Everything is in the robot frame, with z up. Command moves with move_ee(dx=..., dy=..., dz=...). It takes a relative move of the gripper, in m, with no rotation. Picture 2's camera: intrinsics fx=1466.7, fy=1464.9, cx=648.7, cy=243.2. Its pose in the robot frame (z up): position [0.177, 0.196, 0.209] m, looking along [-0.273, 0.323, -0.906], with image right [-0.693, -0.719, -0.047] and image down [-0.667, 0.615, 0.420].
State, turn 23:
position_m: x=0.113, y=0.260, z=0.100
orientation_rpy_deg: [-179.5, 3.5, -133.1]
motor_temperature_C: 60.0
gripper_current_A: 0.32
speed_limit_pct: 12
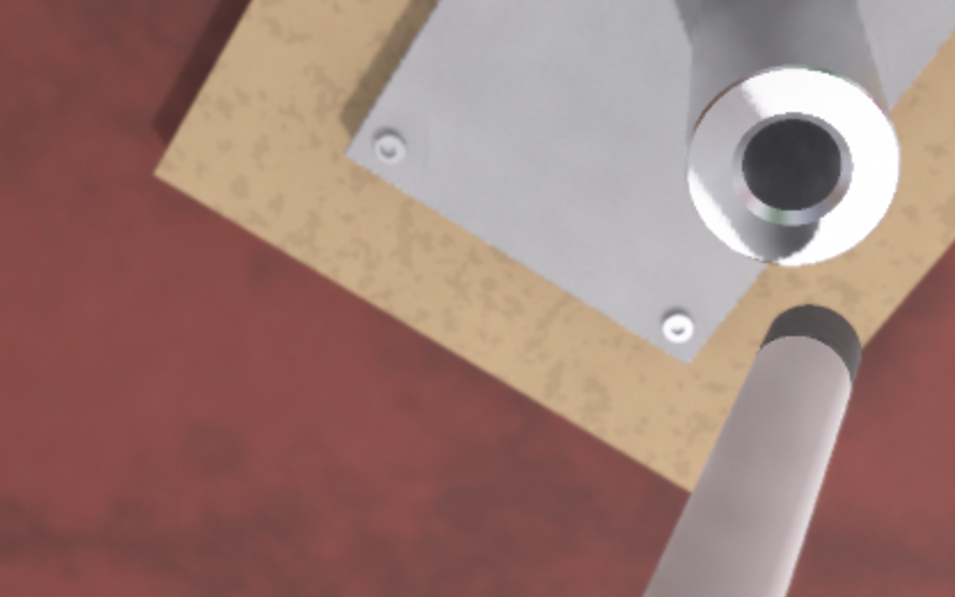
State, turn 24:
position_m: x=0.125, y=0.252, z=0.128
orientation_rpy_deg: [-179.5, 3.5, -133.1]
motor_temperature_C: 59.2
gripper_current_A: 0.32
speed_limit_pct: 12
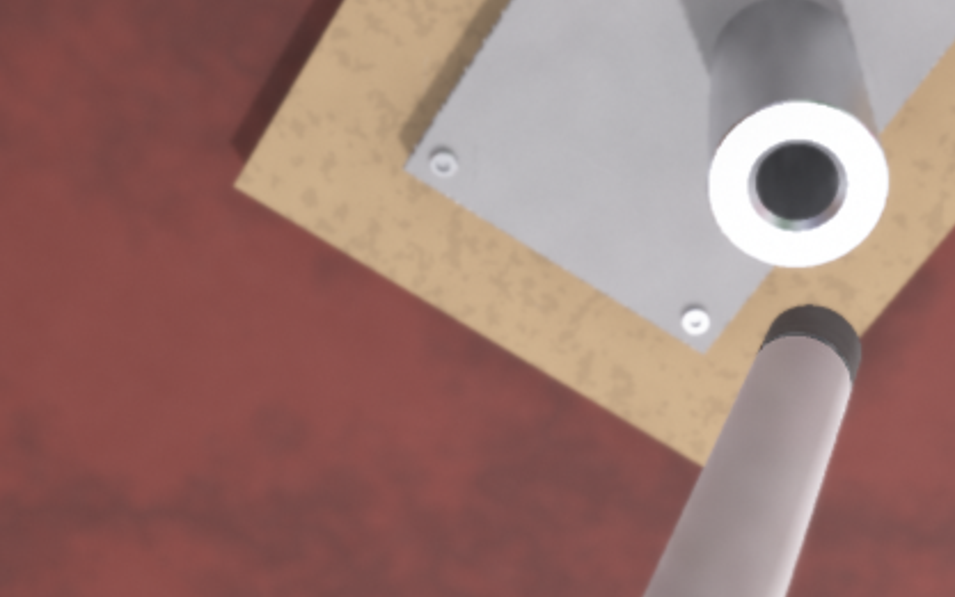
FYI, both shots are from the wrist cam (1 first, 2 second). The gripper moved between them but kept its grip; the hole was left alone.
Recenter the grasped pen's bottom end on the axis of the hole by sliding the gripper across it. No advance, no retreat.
move_ee(dx=0.001, dy=-0.001, dz=0.000)
